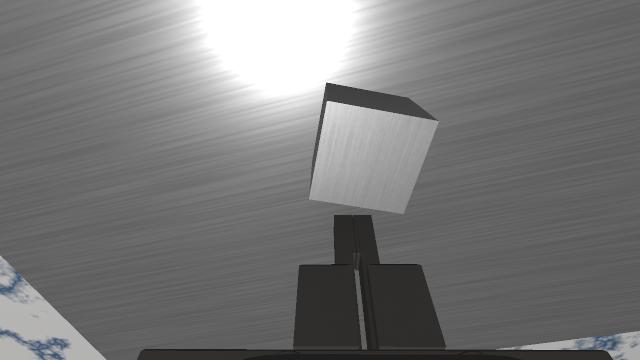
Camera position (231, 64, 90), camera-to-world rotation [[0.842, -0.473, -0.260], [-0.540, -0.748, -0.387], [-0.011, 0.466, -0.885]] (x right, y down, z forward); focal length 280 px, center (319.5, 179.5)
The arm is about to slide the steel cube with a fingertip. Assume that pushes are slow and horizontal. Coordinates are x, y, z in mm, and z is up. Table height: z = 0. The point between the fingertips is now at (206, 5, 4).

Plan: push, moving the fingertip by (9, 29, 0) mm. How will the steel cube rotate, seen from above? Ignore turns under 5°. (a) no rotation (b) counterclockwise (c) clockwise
c
